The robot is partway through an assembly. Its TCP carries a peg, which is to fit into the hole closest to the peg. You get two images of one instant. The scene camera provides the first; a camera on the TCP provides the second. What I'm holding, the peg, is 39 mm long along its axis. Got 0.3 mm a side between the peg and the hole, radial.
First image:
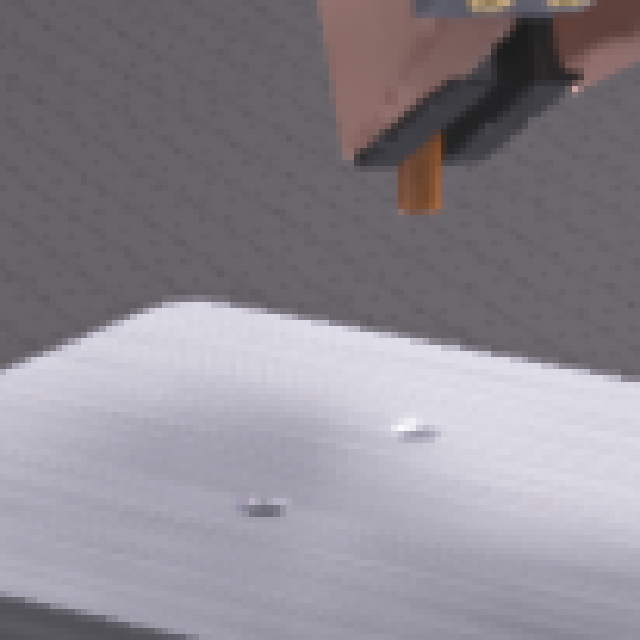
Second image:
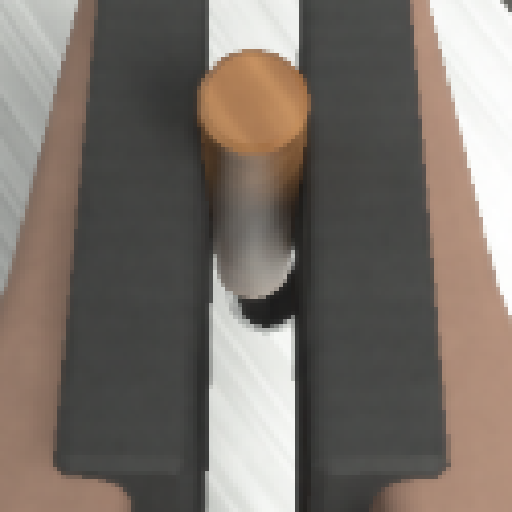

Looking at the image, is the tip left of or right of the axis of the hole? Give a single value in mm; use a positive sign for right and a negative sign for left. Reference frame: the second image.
0
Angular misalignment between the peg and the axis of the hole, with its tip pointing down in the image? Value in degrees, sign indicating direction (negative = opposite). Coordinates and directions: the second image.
+5
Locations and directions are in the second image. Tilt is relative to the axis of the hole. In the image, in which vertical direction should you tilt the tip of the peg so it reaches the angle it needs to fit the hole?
Up
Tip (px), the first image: (418, 212)
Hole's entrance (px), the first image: (416, 431)
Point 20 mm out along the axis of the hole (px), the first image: (416, 254)
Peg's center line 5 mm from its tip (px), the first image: (418, 167)
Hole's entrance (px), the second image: (267, 292)
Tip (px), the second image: (252, 263)
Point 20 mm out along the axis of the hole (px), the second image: (253, 270)
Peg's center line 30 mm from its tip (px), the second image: (253, 149)
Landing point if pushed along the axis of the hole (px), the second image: (269, 292)
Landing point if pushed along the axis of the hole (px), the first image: (417, 430)
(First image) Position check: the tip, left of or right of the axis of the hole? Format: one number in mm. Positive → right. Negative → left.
0
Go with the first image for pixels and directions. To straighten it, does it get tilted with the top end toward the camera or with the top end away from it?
Top toward
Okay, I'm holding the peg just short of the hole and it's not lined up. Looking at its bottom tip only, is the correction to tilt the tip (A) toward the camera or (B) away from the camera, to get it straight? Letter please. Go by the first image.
B
